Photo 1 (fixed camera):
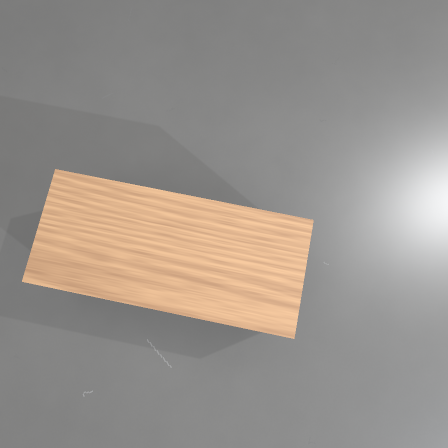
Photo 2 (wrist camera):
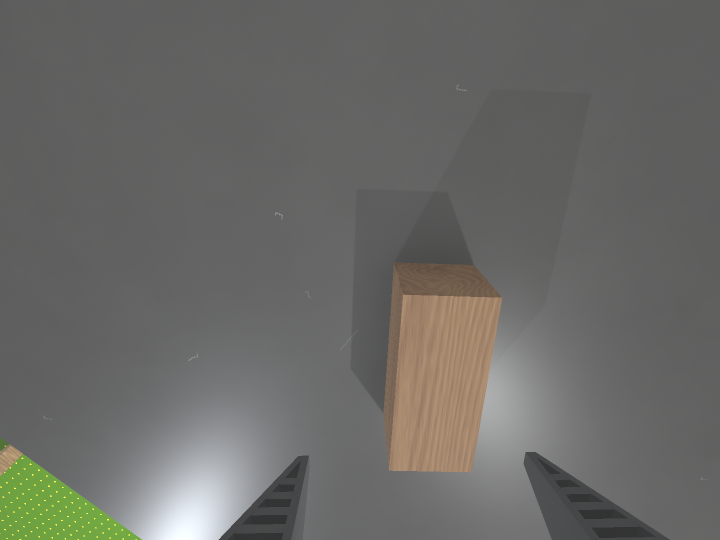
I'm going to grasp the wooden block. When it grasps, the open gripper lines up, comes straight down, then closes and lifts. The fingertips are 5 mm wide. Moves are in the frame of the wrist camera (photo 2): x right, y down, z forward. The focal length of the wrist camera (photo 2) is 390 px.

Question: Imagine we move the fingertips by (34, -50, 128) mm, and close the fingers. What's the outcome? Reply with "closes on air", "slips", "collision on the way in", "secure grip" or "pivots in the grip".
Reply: secure grip

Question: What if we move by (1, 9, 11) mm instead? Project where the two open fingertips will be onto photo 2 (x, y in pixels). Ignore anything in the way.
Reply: (316, 471) and (513, 468)
